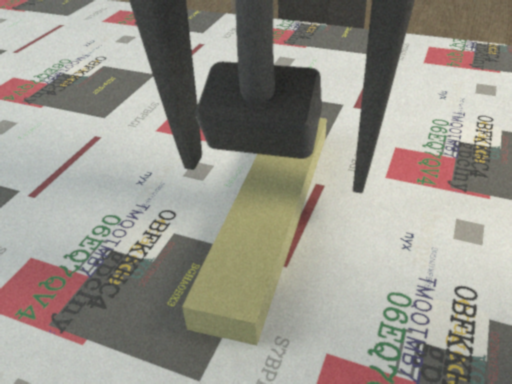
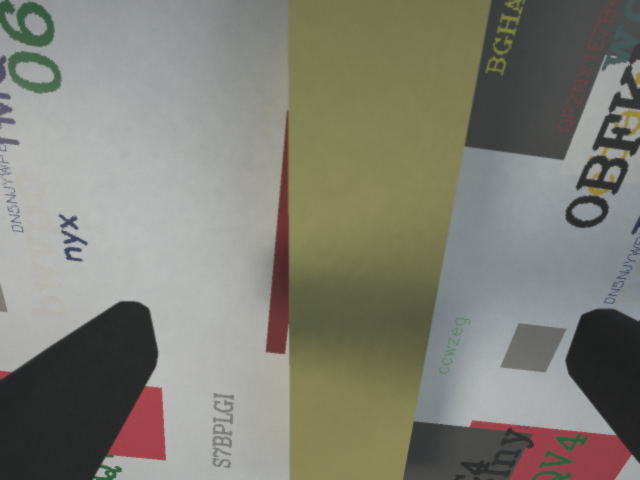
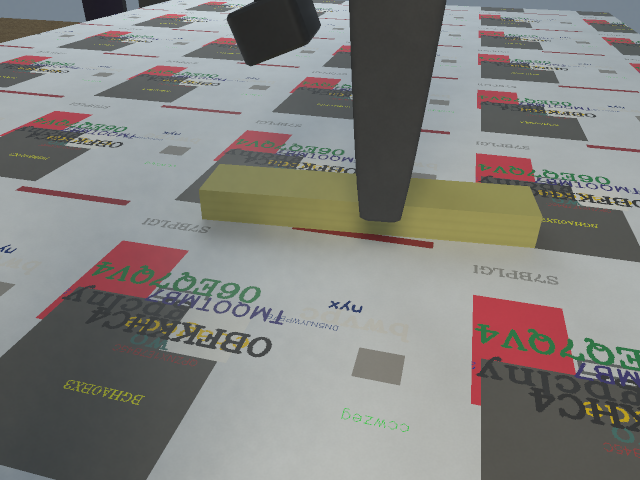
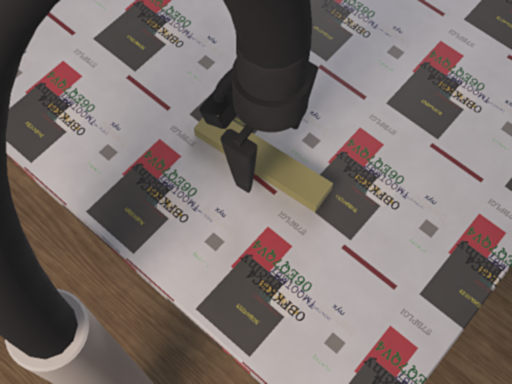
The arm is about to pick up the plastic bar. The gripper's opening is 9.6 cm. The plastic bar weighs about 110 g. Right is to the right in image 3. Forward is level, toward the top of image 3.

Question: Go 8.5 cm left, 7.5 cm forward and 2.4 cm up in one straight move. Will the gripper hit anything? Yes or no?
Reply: No
